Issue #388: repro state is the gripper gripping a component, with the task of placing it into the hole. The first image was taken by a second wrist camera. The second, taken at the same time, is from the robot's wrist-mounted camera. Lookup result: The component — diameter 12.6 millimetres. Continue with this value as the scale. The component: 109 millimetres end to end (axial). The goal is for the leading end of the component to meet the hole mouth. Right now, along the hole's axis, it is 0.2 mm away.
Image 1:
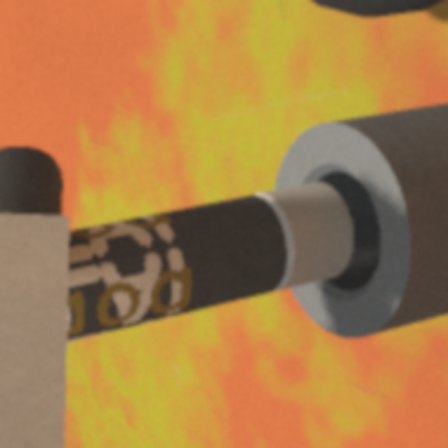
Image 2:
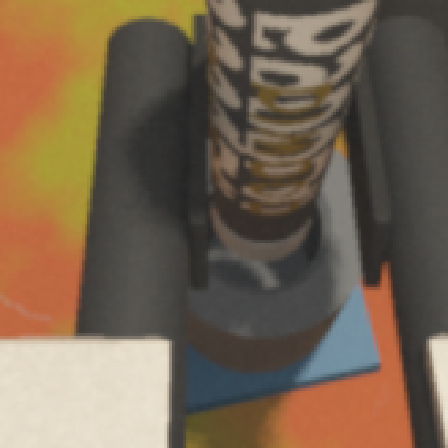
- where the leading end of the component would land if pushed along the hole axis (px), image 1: (328, 229)
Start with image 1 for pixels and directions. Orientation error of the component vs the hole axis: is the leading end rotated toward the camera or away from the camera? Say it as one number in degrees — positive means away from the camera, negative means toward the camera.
0
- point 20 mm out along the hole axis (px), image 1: (202, 262)
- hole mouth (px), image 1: (334, 233)
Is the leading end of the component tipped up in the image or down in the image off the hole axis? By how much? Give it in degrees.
0°
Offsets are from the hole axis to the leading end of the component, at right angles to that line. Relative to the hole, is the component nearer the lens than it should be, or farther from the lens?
Farther
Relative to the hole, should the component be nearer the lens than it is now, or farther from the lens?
Nearer
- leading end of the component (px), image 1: (327, 229)
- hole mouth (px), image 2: (261, 223)
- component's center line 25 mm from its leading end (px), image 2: (269, 155)
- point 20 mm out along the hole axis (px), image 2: (268, 179)
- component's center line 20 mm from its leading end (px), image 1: (196, 258)
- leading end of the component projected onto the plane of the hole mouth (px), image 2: (261, 214)
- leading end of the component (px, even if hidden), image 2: (261, 213)
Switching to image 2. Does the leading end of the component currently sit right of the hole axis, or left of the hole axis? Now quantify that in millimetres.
0 mm
